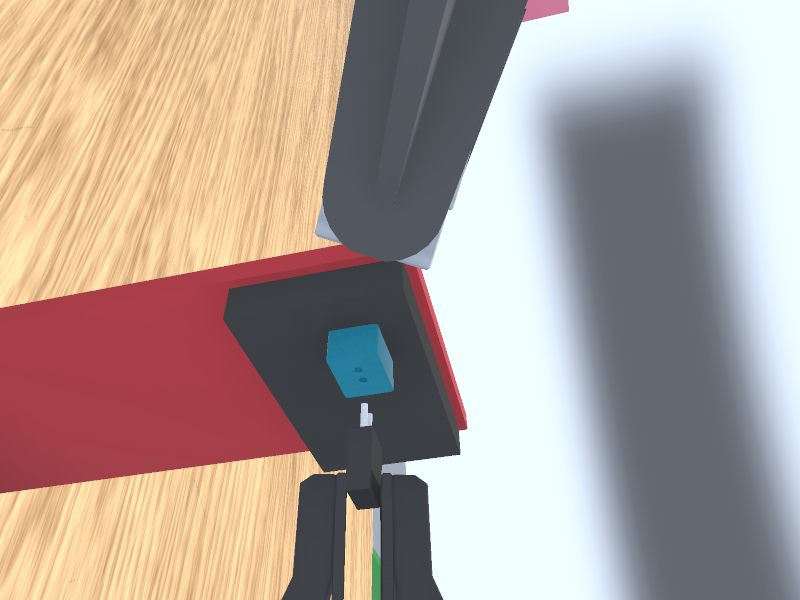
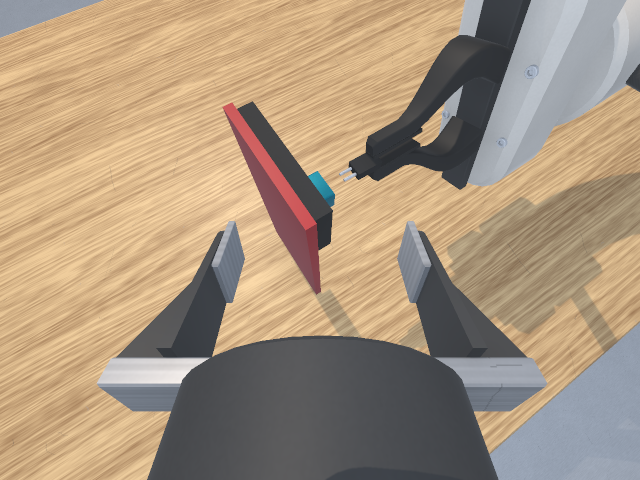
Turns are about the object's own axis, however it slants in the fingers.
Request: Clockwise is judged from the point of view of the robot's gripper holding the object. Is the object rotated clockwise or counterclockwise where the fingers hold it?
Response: counterclockwise

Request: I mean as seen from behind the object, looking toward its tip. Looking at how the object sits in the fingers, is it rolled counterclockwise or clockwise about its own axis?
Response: counterclockwise

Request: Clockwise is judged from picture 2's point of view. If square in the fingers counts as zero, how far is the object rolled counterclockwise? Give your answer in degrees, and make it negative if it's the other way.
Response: -15

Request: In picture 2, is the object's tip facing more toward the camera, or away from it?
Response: toward

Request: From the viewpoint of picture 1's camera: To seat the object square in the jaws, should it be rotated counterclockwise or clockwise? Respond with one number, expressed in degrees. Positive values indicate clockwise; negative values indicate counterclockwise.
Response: 15
